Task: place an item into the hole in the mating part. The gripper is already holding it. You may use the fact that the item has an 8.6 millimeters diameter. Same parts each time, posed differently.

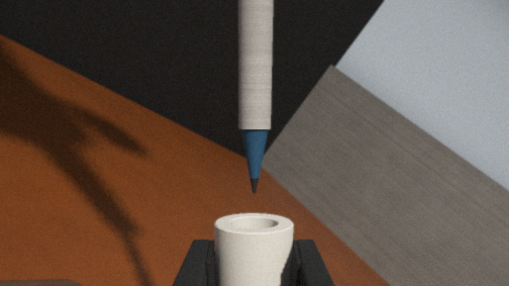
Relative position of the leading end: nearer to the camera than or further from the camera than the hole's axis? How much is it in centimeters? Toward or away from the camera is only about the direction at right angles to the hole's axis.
0.00 cm

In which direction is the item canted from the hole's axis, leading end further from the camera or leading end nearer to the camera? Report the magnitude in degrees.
0°

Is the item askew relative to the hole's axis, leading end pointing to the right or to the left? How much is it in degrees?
0°
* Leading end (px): (254,193)
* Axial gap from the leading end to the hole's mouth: 0.86 cm

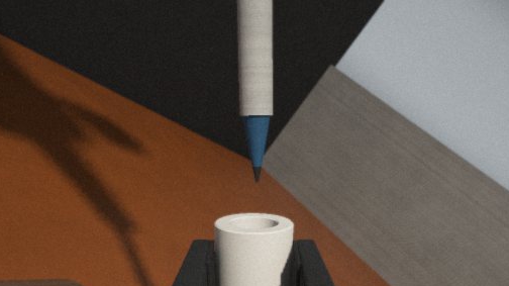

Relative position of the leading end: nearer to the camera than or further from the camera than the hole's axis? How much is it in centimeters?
0.27 cm nearer

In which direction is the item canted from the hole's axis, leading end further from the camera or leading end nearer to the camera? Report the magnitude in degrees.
1° nearer

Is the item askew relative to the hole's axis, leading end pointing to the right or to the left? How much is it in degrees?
1° right
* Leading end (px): (257,182)
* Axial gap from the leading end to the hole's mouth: 1.21 cm

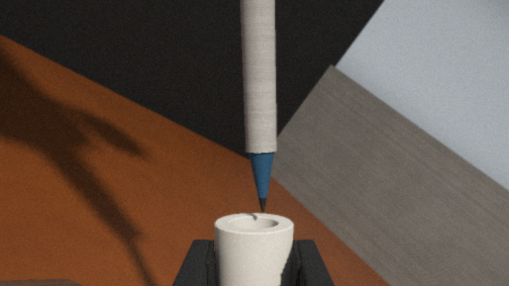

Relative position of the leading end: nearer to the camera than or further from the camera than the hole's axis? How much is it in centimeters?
0.29 cm further

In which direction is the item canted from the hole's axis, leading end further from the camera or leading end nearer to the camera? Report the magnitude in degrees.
1° further

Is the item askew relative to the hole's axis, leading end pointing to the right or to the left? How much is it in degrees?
2° right
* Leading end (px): (262,211)
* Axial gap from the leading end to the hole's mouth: 0.25 cm

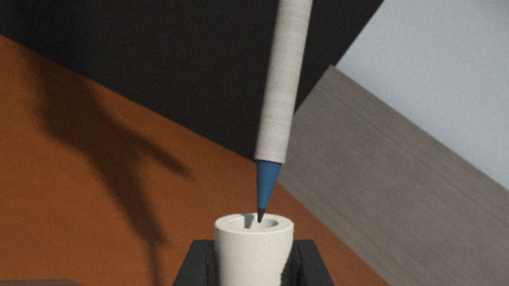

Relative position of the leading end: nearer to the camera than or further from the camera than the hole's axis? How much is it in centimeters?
0.16 cm nearer

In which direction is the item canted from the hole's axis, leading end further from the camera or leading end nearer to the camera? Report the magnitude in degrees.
9° nearer

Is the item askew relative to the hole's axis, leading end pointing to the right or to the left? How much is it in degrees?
9° left
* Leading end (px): (259,222)
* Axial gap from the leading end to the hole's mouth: 0.02 cm

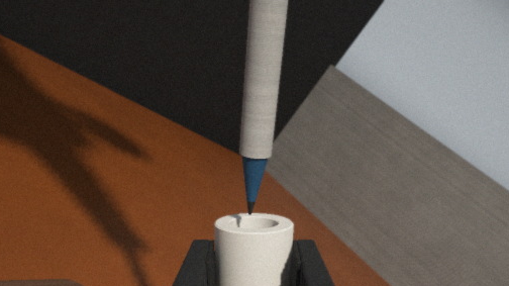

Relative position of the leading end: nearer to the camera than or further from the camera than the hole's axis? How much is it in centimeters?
0.14 cm nearer

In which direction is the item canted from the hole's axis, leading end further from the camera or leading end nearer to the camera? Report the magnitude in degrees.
10° further

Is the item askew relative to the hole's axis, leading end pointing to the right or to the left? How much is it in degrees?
5° left
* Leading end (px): (249,214)
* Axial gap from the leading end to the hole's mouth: 0.27 cm

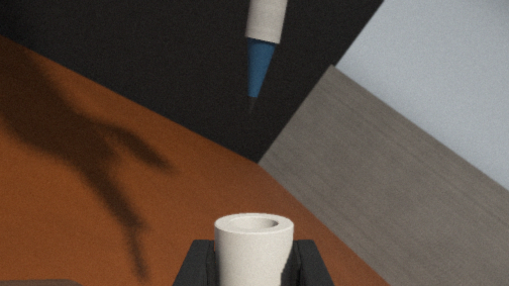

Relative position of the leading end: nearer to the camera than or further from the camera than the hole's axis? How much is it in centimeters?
0.18 cm nearer

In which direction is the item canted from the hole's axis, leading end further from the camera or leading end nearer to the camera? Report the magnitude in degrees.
7° further

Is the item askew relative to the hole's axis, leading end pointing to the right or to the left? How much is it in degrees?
10° left
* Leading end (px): (249,113)
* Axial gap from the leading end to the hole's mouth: 3.00 cm

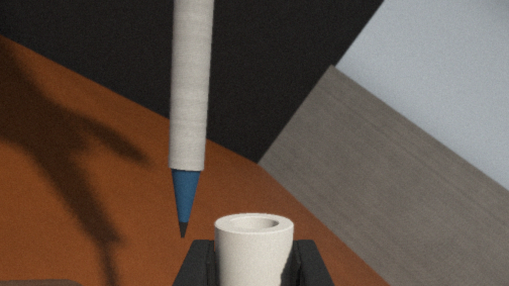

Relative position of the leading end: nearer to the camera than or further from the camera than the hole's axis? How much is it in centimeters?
1.58 cm nearer

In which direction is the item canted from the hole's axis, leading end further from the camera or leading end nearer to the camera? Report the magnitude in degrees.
2° nearer

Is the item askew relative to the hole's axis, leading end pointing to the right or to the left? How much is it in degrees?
5° left
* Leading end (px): (182,237)
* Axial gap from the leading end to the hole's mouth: 0.02 cm
